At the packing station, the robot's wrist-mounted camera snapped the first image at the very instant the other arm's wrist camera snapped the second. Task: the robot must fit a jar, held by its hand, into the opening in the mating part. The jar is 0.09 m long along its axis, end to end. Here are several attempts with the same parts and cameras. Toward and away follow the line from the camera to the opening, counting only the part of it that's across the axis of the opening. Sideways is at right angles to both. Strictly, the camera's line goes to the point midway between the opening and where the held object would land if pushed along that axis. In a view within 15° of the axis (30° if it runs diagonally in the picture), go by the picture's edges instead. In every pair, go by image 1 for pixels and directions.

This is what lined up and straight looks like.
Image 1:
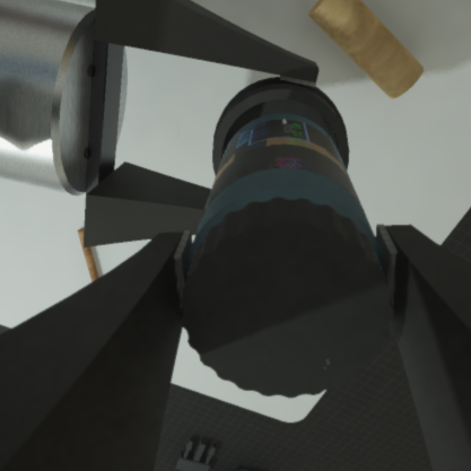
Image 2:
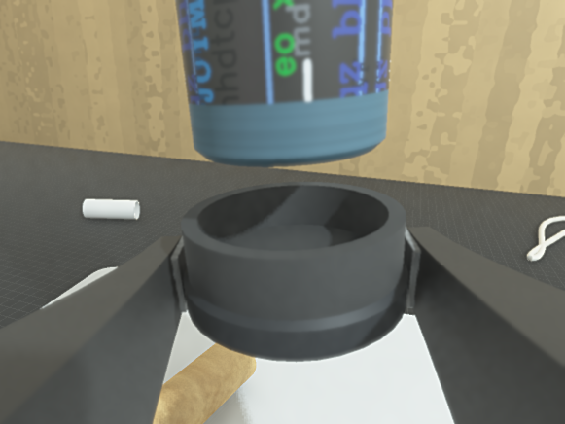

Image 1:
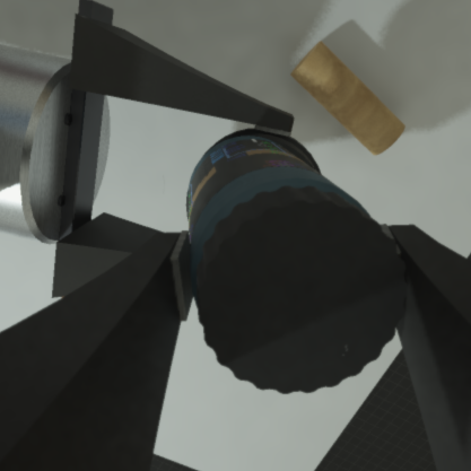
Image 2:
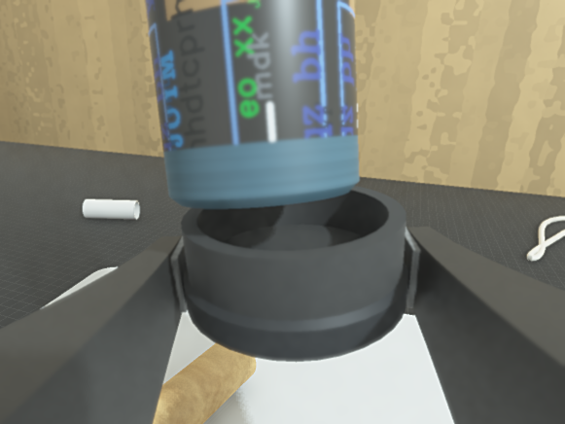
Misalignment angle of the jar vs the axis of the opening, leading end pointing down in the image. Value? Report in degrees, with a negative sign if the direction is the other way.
-1
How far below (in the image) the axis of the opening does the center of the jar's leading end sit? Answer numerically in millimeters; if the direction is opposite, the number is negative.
-6.8
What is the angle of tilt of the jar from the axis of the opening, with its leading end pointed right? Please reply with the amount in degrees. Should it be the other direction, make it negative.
-11
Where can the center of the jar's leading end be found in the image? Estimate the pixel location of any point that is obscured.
(246, 194)

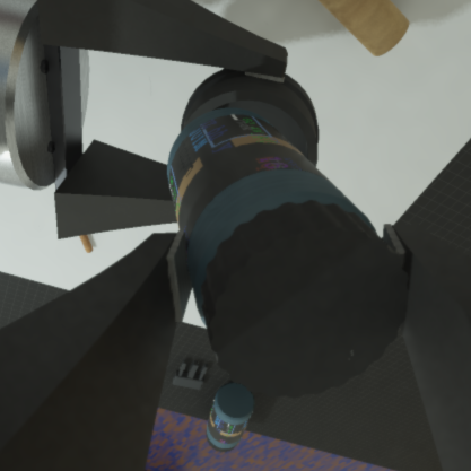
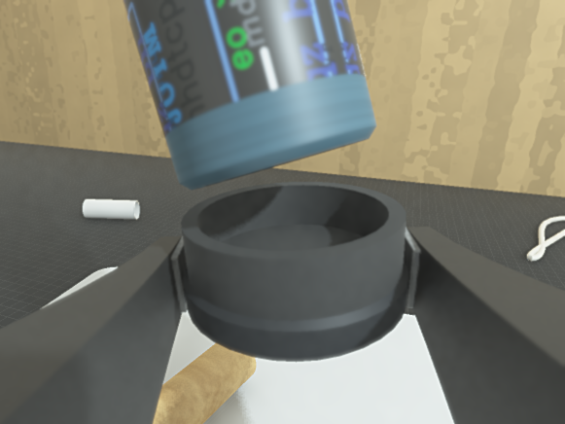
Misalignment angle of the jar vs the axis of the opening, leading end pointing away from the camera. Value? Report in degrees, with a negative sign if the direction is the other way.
12
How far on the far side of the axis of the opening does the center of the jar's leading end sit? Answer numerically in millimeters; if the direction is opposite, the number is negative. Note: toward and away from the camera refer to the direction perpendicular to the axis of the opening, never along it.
-2.9
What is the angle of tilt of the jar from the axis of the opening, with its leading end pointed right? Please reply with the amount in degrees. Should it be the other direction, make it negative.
-14
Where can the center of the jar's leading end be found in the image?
(227, 167)

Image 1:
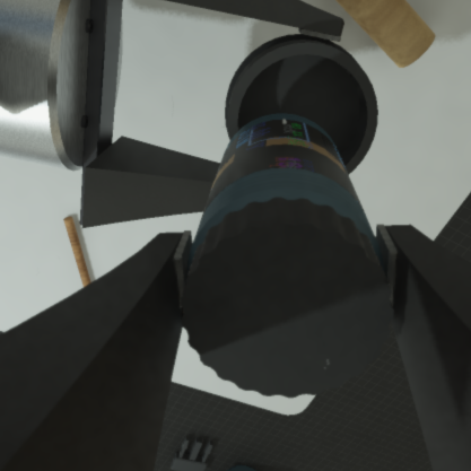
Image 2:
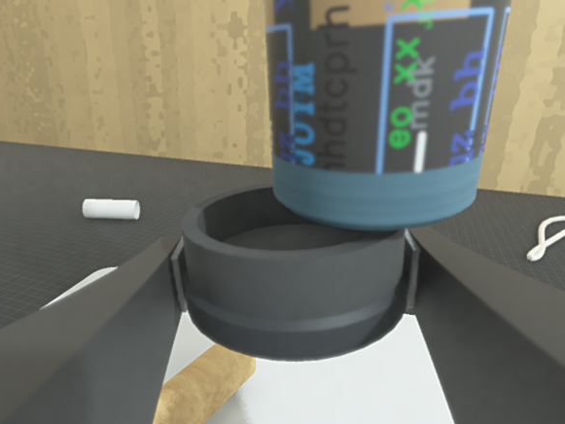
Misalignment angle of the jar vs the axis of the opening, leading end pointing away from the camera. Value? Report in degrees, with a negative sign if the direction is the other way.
2
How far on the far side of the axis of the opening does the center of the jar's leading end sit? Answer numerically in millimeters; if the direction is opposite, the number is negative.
13.0
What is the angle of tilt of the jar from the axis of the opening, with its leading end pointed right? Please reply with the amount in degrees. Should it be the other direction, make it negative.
3
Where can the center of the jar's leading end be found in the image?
(280, 172)

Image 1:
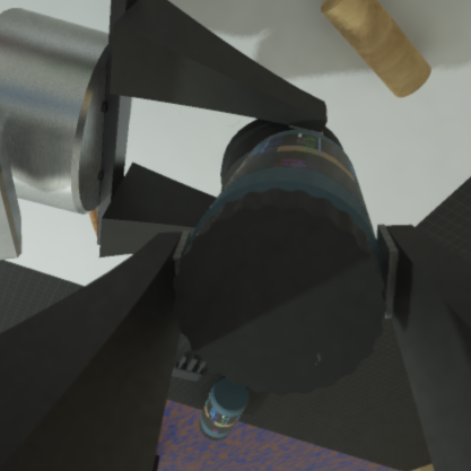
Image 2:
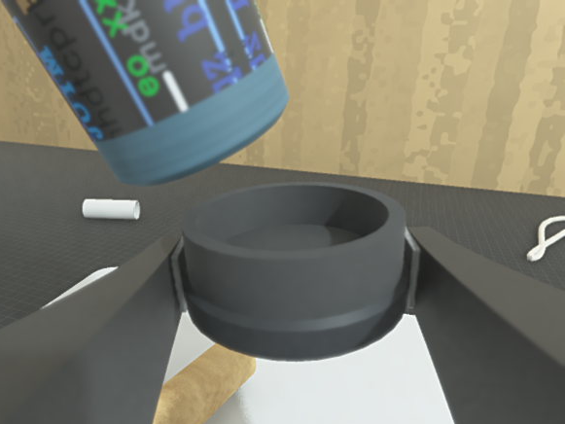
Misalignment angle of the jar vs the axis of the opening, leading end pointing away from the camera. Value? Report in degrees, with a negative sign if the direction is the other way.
21
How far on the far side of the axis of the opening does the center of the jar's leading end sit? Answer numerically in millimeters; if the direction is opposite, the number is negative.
-18.6
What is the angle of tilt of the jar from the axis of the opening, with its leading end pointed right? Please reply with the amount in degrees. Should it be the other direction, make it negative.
4
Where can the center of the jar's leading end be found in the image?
(296, 188)
